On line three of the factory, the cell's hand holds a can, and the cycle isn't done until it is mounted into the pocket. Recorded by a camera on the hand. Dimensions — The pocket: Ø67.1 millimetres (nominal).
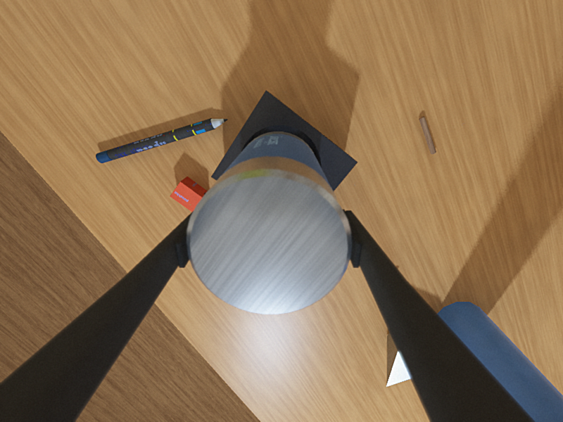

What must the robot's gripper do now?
It's lined up and straight, so push it straight in.
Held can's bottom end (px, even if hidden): (278, 172)
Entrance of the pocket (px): (280, 168)
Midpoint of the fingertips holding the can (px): (272, 219)
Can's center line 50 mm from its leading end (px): (276, 191)
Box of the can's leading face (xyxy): [241, 134, 315, 206]
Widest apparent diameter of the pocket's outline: 82 px
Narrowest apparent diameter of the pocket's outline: 81 px
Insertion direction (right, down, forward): [0.00, -0.38, 0.92]
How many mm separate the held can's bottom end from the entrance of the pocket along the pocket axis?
Hard to tell when looking along the axis: about 3 to 27 mm. A side view would help.
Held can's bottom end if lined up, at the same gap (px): (279, 170)
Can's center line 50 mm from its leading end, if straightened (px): (275, 190)
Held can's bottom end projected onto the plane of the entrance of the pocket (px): (278, 169)
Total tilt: 1 degree
